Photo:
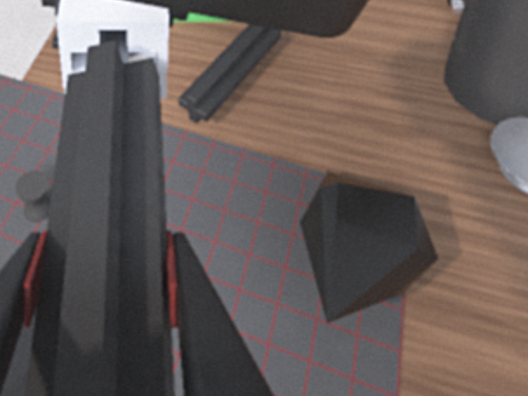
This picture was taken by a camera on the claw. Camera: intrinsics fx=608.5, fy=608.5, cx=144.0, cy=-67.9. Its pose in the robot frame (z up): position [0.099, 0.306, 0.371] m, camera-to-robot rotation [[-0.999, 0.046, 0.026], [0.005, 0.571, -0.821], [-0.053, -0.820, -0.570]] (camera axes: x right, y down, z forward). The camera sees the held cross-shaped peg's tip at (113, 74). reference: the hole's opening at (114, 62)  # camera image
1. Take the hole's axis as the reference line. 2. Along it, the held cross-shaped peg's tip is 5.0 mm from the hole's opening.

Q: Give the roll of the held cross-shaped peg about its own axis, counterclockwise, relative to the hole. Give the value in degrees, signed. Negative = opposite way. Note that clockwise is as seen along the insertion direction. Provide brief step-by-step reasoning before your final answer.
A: Across its leading end, its midline runs from (74, 81) to (154, 66)
Matched to the hole, that would run from (72, 74) to (155, 73)
So it's rolled about 14° counterclockwise
=> +14
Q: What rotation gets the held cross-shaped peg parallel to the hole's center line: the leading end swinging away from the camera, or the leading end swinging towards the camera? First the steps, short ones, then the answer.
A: Leading end at (113, 74)
50 mm back along its center line: (107, 232)
If it were straight, that would be at (105, 236)
The difference has a component of 4.5 px towards the camera
At about 2.49 px/mm, that's 4.5 / 2.49 = 1.8 mm
Its rear end leans asin(1.8 / 50) = 2° that way, so its leading end points away from the camera
=> towards
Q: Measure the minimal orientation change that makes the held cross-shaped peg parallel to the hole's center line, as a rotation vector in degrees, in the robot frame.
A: [-2, 0, -1]
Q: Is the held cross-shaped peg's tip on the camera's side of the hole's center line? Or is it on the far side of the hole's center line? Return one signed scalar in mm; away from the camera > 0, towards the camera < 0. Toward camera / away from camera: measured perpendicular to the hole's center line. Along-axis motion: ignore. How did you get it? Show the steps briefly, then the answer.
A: Leading end at (113, 74), hole at (114, 62)
Gap along the axis ≈ 5.0 mm
Pushed straight in, it lands at (114, 61)
Its miss has a component of 0.2 px towards the camera
Scale that way ≈ 2.37 px/mm
Offset = 0.2 / 2.37 = 0.1 mm
=> -0.1
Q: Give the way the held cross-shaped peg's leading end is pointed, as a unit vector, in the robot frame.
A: [0.01, -1.00, -0.06]
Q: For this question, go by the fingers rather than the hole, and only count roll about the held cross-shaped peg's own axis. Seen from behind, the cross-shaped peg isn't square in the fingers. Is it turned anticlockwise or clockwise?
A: anticlockwise
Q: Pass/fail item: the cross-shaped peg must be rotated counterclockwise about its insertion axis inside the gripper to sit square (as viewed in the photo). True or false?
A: False
